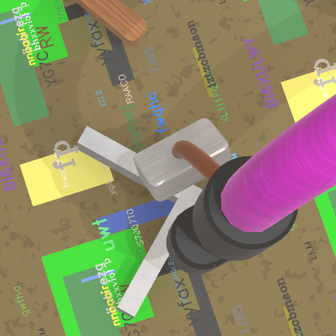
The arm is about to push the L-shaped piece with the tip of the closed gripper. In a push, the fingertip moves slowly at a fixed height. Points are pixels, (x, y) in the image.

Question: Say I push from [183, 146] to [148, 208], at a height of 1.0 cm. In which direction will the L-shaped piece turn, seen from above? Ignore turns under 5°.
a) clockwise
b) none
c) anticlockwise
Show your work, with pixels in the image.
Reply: In the image, it goes mostly down.
The center of mass is at [147, 212].
The push's line passes through the center of mass.
Pushing down, through the center of mass, slides it with almost no turn.
Answer: b
